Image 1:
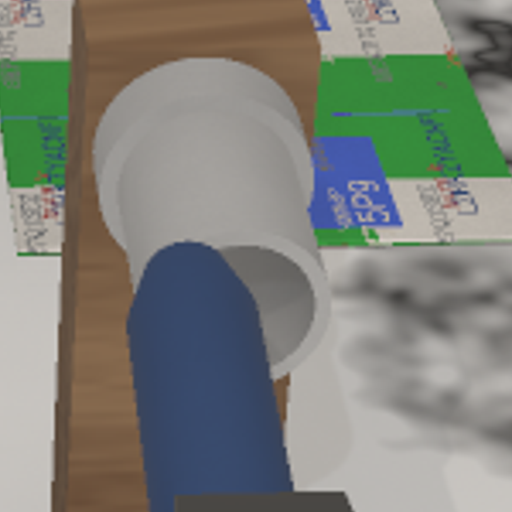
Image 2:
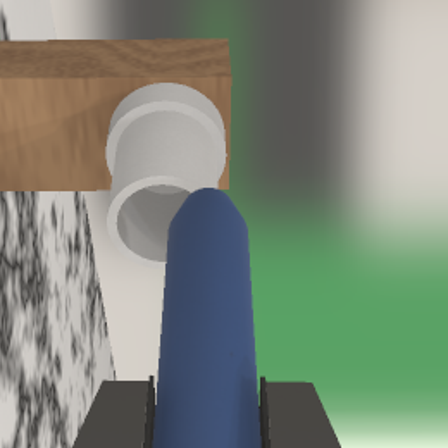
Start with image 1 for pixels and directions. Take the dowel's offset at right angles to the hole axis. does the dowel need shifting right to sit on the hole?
yes

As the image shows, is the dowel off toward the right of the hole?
No

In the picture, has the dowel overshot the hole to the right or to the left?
It has overshot to the left.

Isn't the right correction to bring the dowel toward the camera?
No

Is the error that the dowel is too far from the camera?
No

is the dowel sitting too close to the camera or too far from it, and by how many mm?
too close to the camera, 9 mm
